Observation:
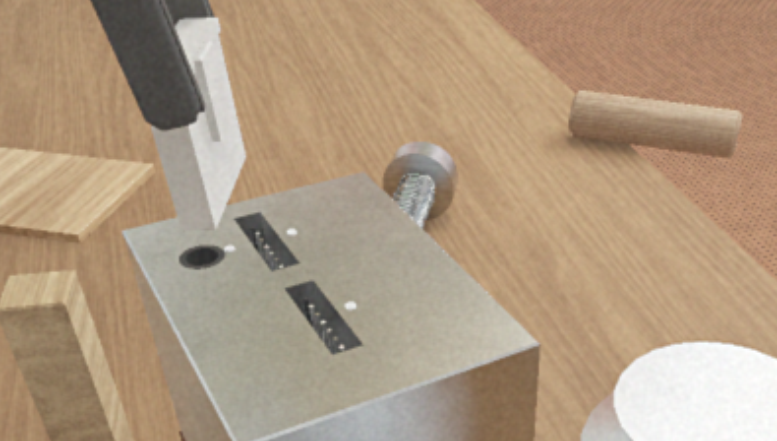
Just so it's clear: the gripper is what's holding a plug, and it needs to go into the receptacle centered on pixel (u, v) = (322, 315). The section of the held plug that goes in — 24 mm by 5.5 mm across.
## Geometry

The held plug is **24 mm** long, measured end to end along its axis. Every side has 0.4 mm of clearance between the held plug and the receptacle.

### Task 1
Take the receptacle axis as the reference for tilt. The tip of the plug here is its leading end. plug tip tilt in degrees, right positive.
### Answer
2

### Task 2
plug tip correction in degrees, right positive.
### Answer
-2

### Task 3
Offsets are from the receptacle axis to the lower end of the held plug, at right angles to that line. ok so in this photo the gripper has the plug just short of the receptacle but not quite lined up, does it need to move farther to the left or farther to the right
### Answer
farther to the right

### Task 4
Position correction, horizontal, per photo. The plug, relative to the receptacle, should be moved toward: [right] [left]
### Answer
Right

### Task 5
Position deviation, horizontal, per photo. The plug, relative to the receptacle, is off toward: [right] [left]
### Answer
Left

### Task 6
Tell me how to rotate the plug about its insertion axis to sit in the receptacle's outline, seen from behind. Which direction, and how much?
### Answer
Counterclockwise, 30 degrees

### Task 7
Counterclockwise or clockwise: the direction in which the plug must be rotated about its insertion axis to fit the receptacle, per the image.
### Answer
counterclockwise

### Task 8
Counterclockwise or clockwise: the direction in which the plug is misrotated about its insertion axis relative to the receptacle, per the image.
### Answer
clockwise

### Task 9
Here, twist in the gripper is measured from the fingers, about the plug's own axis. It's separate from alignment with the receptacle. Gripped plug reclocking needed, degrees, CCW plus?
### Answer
+9°

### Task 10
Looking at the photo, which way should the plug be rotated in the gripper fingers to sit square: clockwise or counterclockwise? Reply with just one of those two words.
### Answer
counterclockwise
